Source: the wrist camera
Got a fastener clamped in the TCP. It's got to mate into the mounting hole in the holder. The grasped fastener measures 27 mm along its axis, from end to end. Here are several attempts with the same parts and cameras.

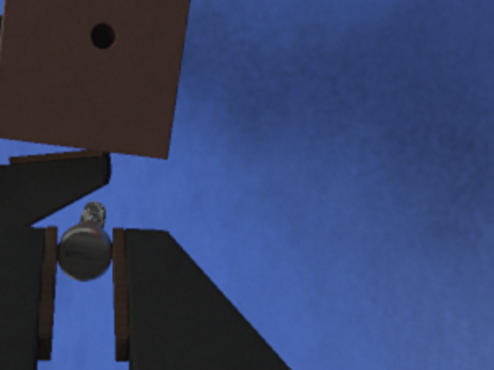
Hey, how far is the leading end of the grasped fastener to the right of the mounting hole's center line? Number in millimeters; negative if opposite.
-2.7
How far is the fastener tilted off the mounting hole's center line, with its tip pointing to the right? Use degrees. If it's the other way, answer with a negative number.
5
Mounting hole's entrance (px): (103, 36)
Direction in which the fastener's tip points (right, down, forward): [0.05, -0.25, 0.97]

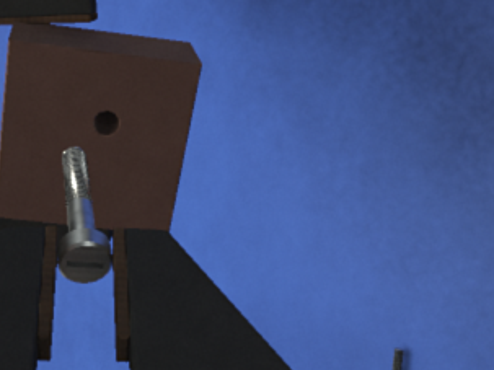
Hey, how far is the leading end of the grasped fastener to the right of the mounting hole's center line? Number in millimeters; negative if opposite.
-6.1
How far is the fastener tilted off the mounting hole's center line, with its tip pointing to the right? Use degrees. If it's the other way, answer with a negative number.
-2
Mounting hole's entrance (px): (106, 123)
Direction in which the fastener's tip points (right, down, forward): [-0.08, -0.63, 0.77]

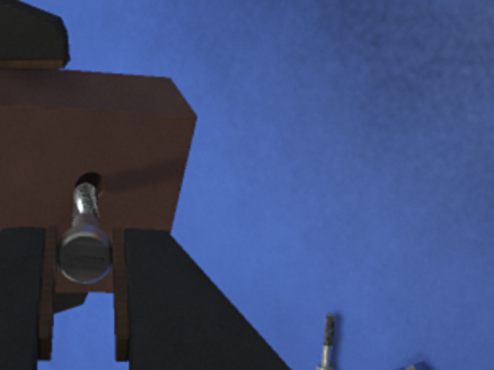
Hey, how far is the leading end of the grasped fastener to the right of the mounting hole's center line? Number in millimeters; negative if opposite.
-1.3
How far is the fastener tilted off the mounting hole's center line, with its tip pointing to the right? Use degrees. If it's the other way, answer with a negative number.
6
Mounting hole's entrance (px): (90, 185)
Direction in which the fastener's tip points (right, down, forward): [-0.01, -0.38, 0.93]

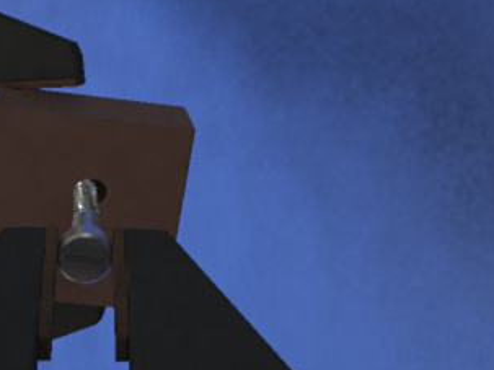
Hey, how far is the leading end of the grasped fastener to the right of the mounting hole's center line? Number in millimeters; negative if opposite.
-1.4
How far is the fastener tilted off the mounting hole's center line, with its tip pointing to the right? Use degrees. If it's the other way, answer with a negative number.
0
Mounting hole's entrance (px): (93, 193)
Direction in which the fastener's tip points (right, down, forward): [-0.01, -0.40, 0.92]
